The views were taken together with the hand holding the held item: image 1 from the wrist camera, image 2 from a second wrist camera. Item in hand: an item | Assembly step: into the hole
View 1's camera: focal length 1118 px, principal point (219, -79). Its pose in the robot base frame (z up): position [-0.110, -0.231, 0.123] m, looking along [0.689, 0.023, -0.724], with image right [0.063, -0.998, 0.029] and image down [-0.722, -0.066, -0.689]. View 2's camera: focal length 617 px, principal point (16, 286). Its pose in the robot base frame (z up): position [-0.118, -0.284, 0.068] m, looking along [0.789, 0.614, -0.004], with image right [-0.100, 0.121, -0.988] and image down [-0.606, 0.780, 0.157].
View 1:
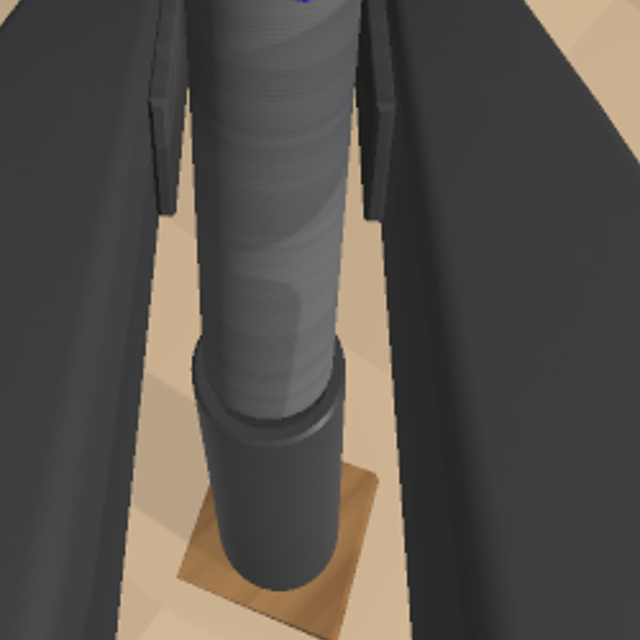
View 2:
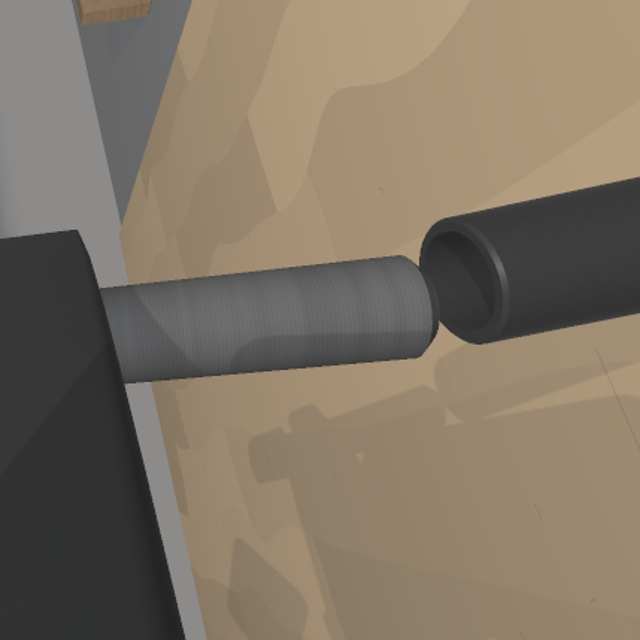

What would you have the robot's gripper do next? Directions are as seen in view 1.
Tilt the item's rear end 2° left and 7° to the near side, pivoting on its tip. Shift the item 2.5 mm to the far side. Then slide it straight in.
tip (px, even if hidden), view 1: (267, 365)
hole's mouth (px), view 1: (268, 365)
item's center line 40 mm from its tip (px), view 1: (271, 39)
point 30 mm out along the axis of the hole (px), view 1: (257, 192)
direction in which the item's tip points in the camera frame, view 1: [0.02, 0.79, 0.61]
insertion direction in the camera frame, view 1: [0.06, 0.71, 0.70]
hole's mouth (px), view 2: (457, 281)
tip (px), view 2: (418, 305)
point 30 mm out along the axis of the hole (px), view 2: (192, 336)
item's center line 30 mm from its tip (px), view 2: (142, 332)
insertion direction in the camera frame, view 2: [0.97, -0.21, -0.07]
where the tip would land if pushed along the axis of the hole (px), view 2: (471, 294)
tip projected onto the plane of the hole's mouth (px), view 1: (269, 391)
